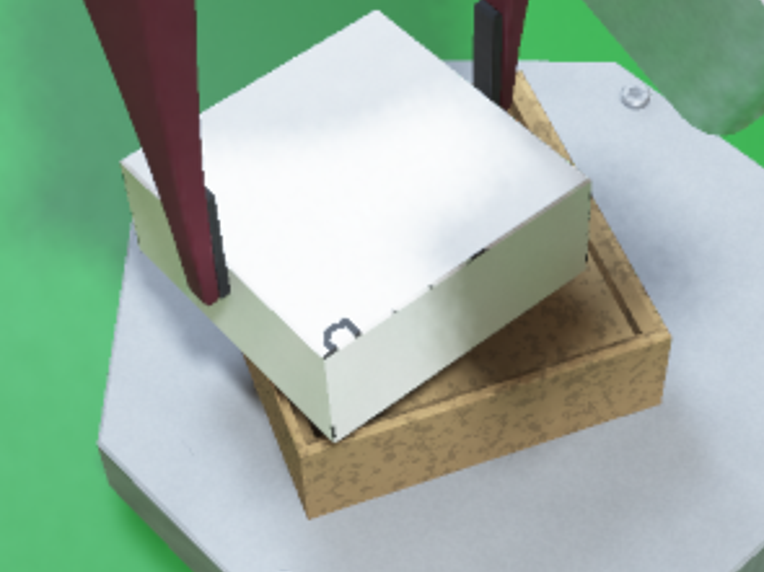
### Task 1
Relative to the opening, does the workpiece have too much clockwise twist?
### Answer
No.

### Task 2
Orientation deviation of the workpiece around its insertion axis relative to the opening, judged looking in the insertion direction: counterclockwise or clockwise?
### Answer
counterclockwise

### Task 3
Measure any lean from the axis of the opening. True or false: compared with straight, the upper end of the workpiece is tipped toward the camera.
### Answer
False

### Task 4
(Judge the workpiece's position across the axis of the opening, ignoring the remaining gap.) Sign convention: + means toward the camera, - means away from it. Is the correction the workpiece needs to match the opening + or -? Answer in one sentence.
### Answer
The correction is -.

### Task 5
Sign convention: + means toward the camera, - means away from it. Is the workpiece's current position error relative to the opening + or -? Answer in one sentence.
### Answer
The error is +.

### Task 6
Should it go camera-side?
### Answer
No.

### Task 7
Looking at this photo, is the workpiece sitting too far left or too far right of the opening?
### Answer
It's sitting too far left.
